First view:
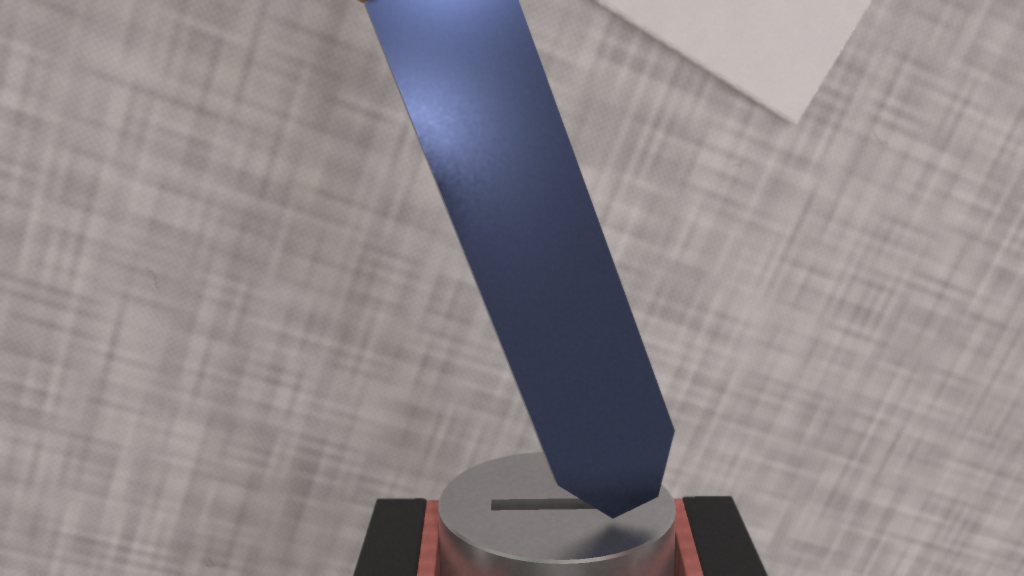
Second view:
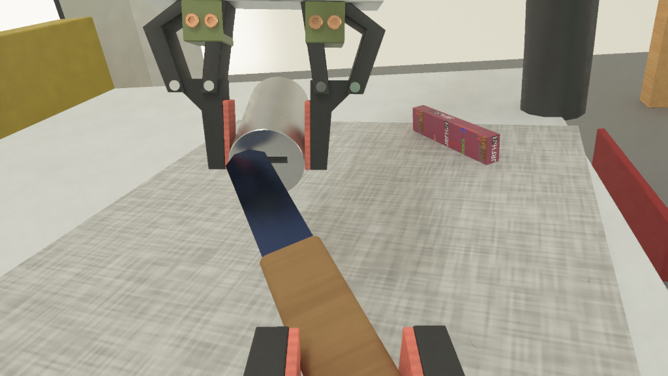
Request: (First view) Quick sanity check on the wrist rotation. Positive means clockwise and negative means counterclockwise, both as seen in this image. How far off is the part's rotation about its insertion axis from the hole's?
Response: -12°

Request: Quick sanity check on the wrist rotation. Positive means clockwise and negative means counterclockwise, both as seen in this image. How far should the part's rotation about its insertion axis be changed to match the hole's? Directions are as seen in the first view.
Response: 12°

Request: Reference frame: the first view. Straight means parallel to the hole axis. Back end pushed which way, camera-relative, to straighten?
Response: Away from the camera.

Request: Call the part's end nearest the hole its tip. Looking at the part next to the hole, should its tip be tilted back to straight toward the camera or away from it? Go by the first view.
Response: Its tip should be tilted back toward the camera.

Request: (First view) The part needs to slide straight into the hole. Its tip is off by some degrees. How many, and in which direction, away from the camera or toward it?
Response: 3 degrees, away from the camera.

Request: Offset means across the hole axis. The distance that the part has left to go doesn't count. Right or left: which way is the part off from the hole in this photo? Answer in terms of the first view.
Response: It's off to the right.

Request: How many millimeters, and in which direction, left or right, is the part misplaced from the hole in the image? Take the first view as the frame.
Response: 11 mm, right

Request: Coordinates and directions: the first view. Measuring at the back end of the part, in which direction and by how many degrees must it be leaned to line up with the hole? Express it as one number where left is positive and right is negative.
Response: -20°

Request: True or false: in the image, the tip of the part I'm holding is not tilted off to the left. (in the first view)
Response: True

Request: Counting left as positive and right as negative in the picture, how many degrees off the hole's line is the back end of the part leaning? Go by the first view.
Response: 20°

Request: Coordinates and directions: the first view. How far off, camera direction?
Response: 3 mm too close to the camera.

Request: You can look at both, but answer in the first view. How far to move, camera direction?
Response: 3 mm away from the camera.
